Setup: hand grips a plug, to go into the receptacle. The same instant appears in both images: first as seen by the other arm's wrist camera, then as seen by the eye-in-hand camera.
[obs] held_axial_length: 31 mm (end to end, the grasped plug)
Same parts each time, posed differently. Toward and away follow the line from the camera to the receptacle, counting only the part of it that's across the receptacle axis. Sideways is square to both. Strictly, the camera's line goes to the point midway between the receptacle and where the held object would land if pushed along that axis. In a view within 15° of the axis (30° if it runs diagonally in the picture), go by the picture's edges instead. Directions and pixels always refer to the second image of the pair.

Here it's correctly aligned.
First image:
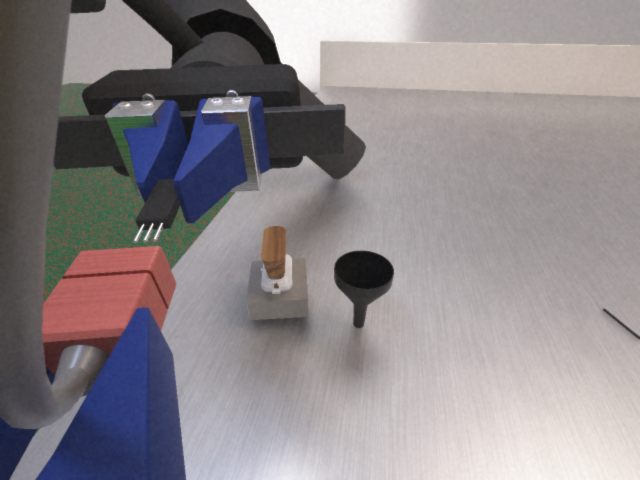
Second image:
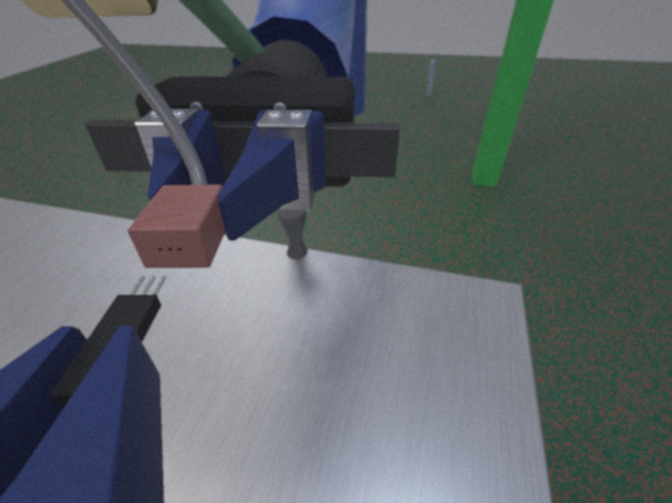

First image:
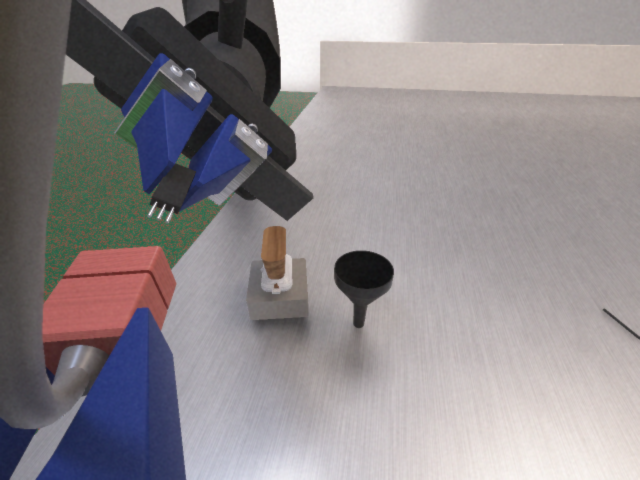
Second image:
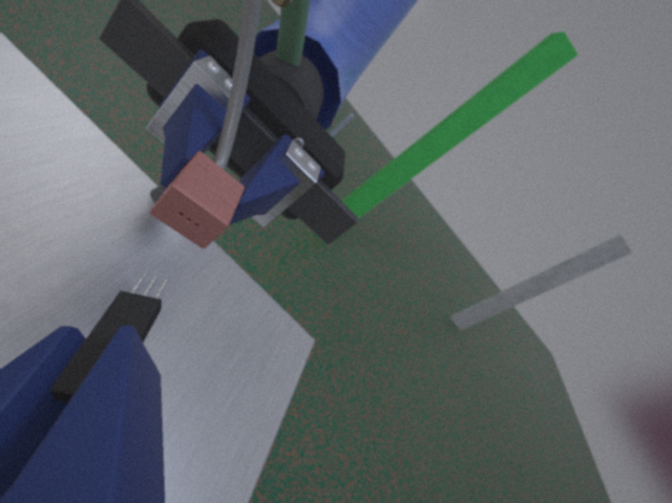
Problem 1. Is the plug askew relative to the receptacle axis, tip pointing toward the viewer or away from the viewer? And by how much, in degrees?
0°

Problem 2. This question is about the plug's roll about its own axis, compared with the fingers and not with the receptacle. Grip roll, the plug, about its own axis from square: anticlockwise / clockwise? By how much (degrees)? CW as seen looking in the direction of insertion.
18° clockwise

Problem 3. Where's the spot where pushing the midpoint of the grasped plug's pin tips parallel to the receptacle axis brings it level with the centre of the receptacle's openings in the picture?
[187, 224]

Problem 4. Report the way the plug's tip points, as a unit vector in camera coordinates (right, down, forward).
[0.01, -0.61, 0.79]

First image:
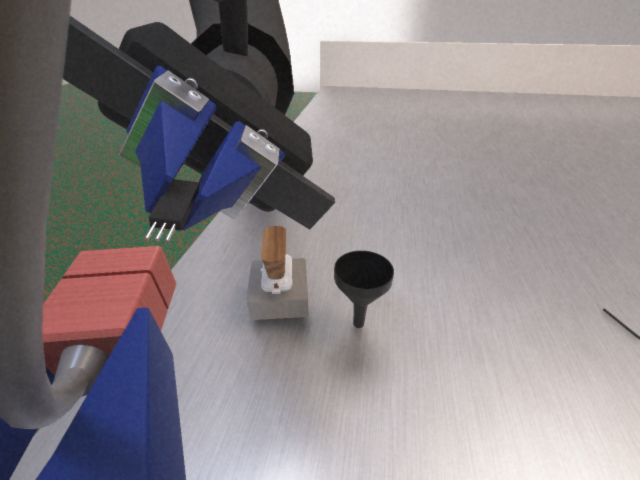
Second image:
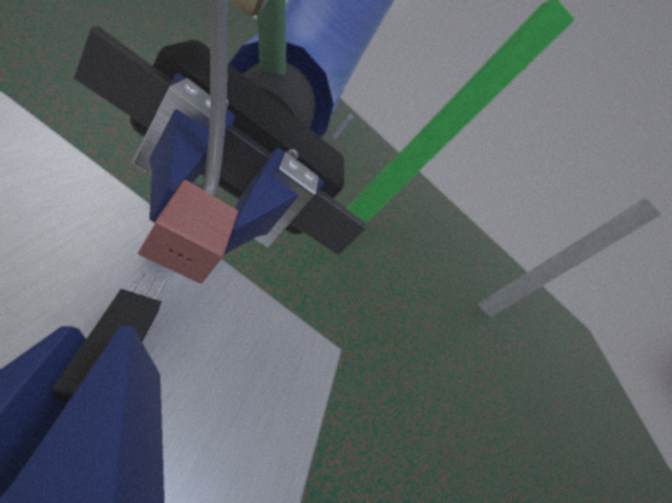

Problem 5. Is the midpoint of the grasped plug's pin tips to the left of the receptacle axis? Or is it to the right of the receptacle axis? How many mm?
3.1 mm left

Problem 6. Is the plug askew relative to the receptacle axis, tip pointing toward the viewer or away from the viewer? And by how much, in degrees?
2° toward

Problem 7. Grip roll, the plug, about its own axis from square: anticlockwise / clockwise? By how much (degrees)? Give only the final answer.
28° clockwise

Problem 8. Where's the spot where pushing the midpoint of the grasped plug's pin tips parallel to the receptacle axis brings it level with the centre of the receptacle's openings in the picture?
[168, 250]

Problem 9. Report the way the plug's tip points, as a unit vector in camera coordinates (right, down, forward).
[0.00, -0.62, 0.78]
